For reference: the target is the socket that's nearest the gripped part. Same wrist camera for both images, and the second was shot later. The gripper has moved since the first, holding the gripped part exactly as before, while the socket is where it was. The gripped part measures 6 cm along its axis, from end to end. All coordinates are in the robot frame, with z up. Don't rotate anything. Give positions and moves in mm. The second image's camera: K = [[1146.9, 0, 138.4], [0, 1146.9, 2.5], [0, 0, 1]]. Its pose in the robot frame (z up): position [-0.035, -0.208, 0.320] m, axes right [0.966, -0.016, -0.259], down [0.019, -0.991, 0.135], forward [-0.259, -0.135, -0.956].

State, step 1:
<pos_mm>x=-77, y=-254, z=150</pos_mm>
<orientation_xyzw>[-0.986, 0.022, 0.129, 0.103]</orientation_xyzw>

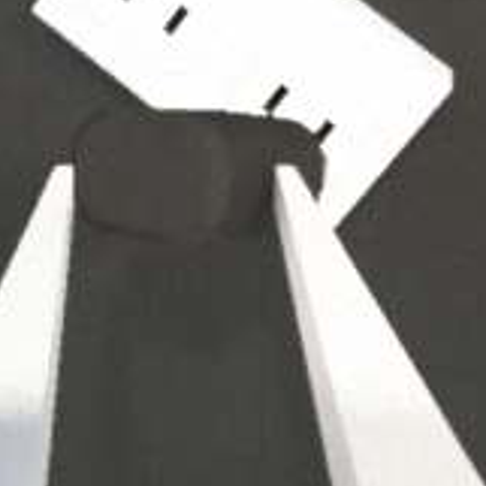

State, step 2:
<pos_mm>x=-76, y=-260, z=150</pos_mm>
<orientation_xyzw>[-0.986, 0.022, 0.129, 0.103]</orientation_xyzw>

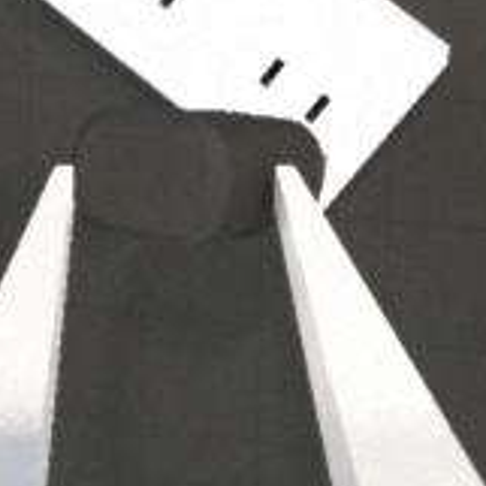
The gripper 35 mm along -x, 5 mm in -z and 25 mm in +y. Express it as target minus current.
x=-35, y=25, z=-5

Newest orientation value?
[-0.986, 0.022, 0.129, 0.103]
